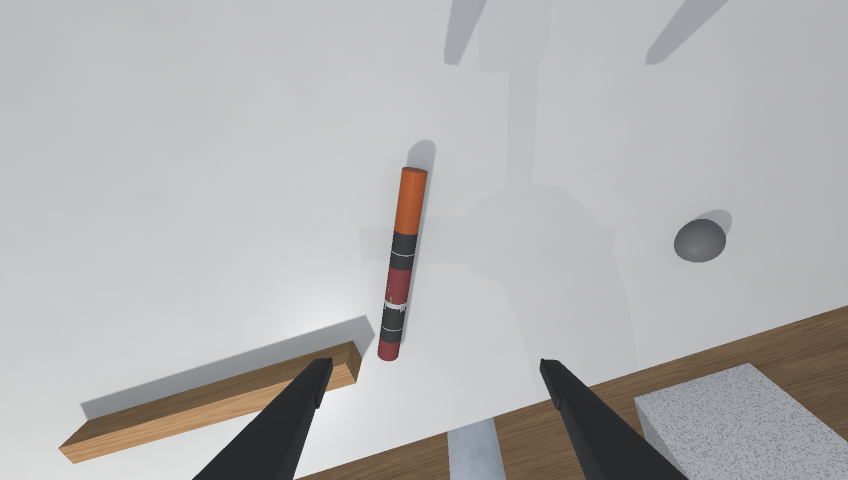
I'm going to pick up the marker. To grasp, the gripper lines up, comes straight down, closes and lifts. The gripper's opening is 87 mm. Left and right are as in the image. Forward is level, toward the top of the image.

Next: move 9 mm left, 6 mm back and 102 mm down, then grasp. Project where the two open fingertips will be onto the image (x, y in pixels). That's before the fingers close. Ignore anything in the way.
(356, 271) and (482, 271)

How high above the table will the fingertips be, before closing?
7 mm

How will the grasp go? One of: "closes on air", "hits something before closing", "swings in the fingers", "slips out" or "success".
success

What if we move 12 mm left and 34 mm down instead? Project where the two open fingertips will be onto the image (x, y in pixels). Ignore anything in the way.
(324, 318) and (496, 319)

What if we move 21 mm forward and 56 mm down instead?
(354, 262) and (514, 263)

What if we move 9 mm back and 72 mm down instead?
(362, 297) and (504, 298)

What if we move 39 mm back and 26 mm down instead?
(351, 390) and (517, 391)

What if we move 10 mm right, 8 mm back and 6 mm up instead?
(355, 389) and (566, 390)

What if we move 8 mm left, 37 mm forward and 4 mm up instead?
(299, 287) and (531, 288)

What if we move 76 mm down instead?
(362, 280) and (504, 281)
